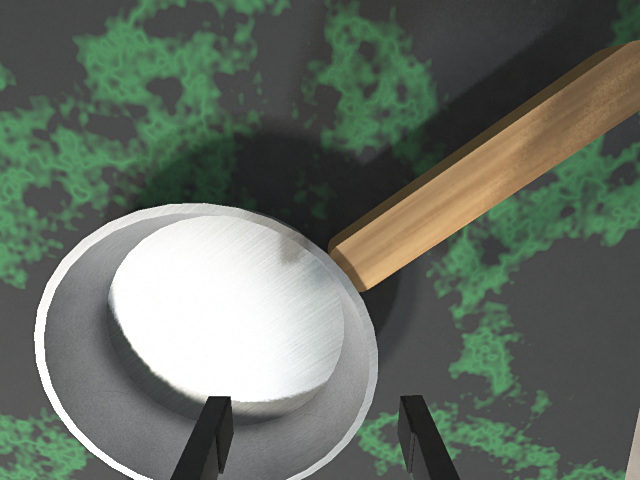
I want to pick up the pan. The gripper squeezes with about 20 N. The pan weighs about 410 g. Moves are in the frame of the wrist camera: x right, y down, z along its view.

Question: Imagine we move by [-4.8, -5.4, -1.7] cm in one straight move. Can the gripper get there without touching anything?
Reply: Yes

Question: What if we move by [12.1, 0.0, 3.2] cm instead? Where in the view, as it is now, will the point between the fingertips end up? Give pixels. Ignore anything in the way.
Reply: [590, 380]

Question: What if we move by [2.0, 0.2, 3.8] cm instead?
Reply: [360, 379]
